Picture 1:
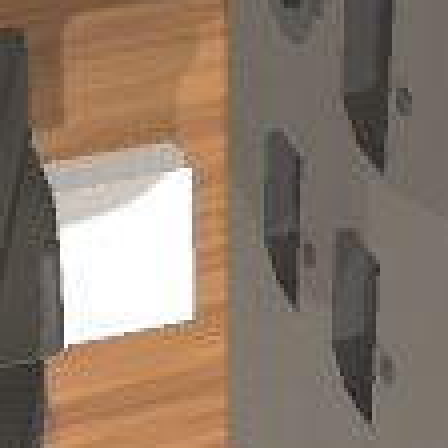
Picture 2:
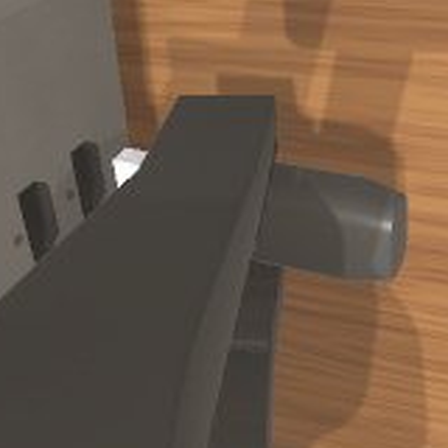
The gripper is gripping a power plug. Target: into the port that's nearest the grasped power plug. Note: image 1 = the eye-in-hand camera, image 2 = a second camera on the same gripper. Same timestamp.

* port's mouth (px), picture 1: (281,211)
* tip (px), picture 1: (180,220)
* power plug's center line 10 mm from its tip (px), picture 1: (64,242)
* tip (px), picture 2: (129,183)
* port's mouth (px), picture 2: (89,177)
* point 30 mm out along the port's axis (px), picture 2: (224,209)
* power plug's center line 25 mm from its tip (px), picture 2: (246,208)
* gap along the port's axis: 8.7 mm
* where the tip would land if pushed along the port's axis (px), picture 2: (93,174)
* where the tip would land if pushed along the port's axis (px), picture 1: (276,203)
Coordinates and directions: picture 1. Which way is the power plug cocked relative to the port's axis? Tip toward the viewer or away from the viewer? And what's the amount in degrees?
1 deg toward
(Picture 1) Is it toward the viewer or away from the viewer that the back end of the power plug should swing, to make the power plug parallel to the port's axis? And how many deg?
1 deg toward
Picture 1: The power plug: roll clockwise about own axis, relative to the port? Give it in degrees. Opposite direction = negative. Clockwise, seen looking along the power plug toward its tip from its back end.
-1
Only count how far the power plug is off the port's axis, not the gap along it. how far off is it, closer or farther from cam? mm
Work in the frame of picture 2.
farther, 1.0 mm
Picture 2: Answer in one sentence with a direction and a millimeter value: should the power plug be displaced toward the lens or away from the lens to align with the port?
It should be displaced 1.0 mm toward the lens.
